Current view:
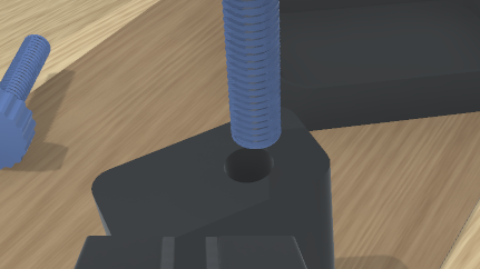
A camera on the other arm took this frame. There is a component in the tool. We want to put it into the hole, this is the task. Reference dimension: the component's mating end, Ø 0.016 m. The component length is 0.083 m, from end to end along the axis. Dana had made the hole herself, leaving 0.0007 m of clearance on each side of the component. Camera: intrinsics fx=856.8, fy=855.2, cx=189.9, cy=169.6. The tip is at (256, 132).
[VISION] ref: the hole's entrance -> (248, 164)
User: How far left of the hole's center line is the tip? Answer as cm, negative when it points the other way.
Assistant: -0.38
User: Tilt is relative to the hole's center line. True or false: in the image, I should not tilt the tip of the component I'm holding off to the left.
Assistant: True
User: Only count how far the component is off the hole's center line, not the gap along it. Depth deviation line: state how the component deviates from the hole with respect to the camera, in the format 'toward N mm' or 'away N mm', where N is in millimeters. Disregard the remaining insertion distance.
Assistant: toward 15.7 mm
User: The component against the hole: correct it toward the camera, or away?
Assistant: away
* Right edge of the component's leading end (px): (279, 130)
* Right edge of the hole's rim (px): (273, 161)
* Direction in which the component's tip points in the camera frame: [0.08, 0.69, 0.71]
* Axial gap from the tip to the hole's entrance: 2.94 cm
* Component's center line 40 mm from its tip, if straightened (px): (242, 29)
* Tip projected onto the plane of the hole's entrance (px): (264, 196)
